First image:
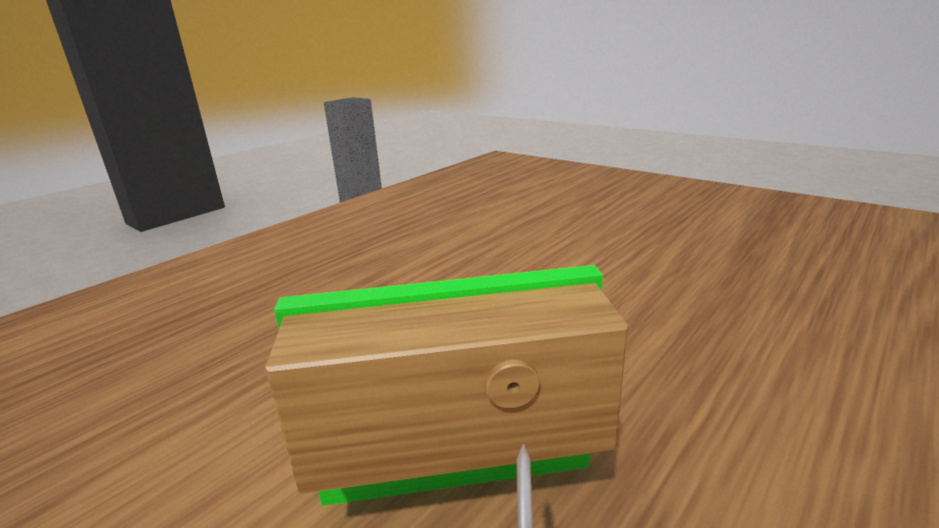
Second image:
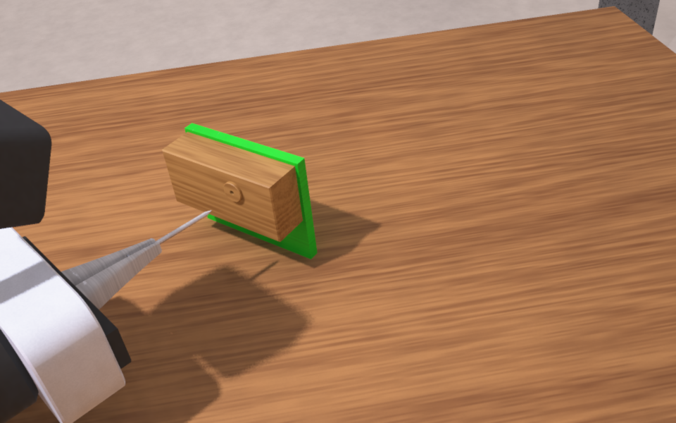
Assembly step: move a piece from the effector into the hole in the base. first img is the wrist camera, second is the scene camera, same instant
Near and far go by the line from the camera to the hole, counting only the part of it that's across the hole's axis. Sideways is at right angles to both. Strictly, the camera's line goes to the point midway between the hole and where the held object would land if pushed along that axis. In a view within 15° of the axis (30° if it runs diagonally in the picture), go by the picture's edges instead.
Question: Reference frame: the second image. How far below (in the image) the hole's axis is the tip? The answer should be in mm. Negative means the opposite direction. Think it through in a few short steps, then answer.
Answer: Tip at (211, 210), hole at (231, 192)
Gap along the axis ≈ 15.6 mm
Pushed straight in, it lands at (230, 194)
Its miss has a component of 0.9 px down in the image
Scale that way ≈ 1.84 px/mm
Offset = 0.9 / 1.84 = 0.5 mm
Answer: 0.5
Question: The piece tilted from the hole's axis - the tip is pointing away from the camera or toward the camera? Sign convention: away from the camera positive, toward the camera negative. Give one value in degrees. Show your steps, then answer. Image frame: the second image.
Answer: Tip at (211, 210)
30 mm back along its center line: (164, 238)
If it were straight, that would be at (172, 242)
The difference has a component of 4.3 px away from the camera
At about 0.9 px/mm, that's 4.3 / 0.9 = 4.8 mm
Its back end leans asin(4.8 / 30) = 9° that way, so its tip points toward the camera
Answer: -9
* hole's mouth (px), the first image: (513, 387)
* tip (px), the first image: (523, 444)
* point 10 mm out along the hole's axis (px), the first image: (523, 417)
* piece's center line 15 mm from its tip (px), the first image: (524, 509)
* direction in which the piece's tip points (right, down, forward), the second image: [0.71, -0.49, 0.51]
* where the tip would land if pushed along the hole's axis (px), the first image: (507, 394)
